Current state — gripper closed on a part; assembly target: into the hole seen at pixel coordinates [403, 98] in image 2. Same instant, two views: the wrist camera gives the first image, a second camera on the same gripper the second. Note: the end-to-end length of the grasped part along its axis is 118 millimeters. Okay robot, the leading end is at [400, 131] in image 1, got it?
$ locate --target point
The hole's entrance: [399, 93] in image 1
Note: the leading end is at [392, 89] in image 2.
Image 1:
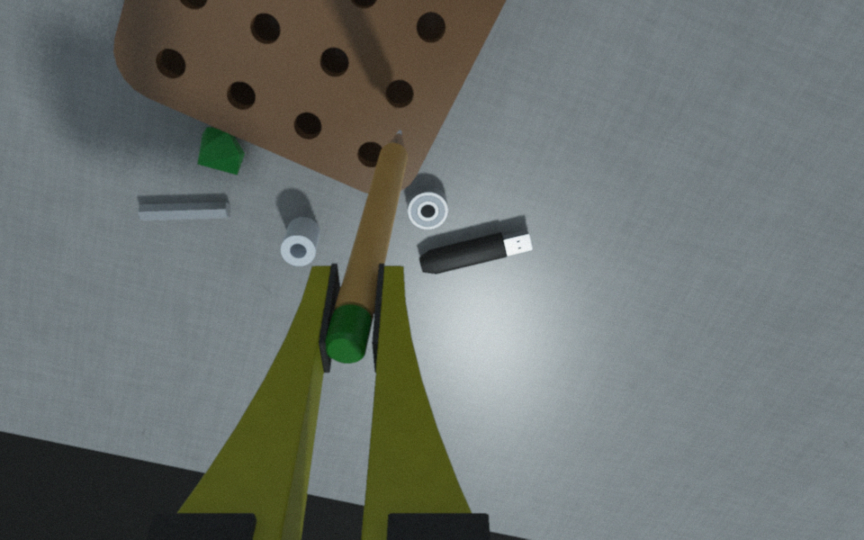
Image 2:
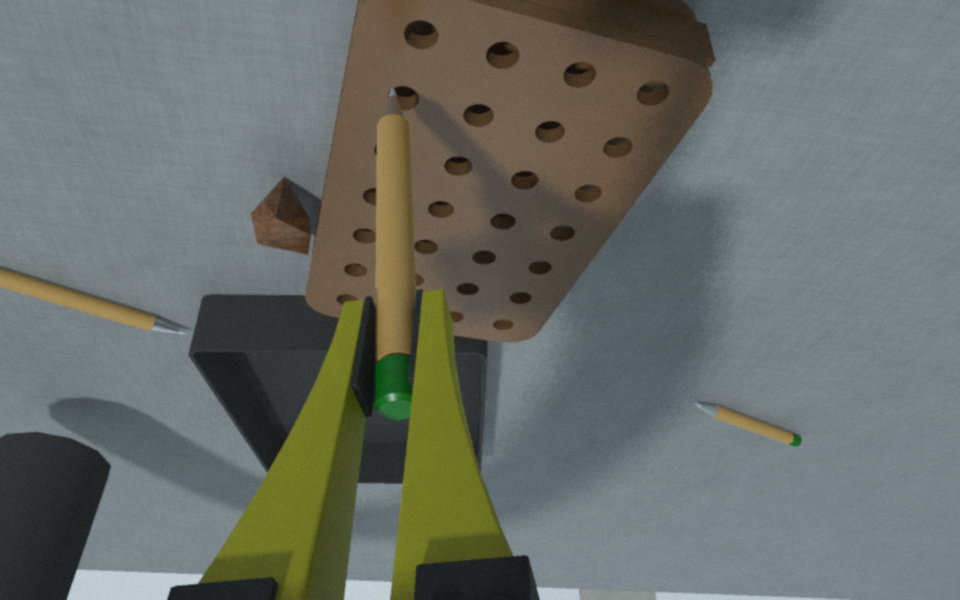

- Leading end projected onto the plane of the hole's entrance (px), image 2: [394, 70]
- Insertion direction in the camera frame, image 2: [0.00, -0.84, 0.54]
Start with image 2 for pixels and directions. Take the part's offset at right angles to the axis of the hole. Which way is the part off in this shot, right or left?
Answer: It's off to the left.
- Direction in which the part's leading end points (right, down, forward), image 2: [-0.09, -0.75, 0.65]
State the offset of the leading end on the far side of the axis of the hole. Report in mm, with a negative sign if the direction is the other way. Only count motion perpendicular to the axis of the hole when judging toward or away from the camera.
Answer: -10.9
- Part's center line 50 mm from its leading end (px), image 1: [382, 199]
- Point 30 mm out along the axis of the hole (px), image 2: [397, 165]
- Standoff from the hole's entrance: 8.7 mm
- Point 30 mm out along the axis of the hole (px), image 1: [400, 116]
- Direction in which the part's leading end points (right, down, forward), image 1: [0.07, -0.59, 0.81]
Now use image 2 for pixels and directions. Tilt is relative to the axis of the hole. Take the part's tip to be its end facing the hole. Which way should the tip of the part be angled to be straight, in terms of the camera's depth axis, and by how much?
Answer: Toward the camera, 9°
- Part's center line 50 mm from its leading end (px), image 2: [394, 194]
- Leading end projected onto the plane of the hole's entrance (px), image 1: [400, 124]
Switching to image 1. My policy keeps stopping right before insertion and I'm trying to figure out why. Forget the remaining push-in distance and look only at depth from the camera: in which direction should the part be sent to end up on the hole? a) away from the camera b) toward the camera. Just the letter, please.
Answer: b
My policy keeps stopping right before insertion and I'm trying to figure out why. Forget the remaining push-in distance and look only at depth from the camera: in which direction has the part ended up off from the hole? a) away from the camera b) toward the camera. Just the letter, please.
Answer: a
